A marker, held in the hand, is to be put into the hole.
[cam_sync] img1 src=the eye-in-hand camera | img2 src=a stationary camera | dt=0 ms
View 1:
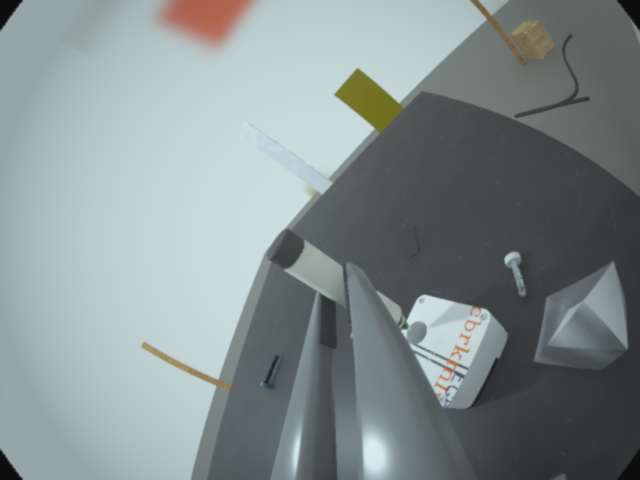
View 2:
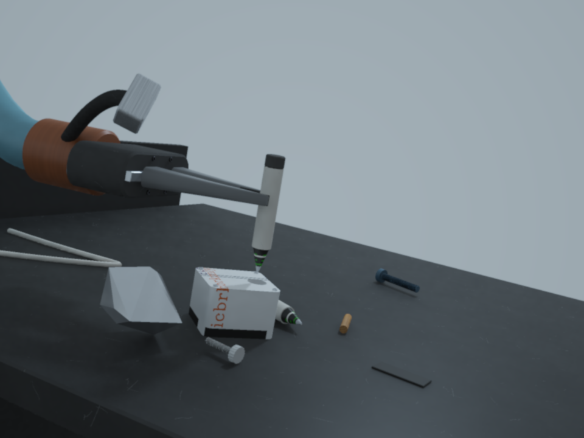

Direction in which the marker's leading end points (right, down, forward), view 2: [-0.16, 0.97, 0.19]
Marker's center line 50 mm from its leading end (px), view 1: [364, 300]
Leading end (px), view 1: [410, 329]
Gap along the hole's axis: 9.8 mm
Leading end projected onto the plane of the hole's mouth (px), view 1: [417, 333]
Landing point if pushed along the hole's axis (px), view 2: [255, 281]
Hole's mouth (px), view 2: [257, 281]

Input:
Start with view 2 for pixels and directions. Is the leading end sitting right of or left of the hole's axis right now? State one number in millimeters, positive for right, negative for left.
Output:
-1.3

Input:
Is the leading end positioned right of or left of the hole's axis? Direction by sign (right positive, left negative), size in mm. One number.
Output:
-1.3
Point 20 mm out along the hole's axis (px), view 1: [400, 324]
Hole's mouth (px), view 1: [416, 332]
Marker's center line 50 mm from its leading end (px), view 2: [265, 221]

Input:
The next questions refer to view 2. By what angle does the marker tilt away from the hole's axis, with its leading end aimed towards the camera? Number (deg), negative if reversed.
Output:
-2

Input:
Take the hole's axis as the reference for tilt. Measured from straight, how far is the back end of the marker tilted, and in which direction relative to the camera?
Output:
2°, toward the camera
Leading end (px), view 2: [257, 271]
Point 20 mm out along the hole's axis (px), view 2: [260, 261]
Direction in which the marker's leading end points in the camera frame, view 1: [0.76, 0.55, 0.34]

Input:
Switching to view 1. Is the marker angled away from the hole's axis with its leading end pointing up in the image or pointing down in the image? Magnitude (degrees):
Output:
Down, 2°
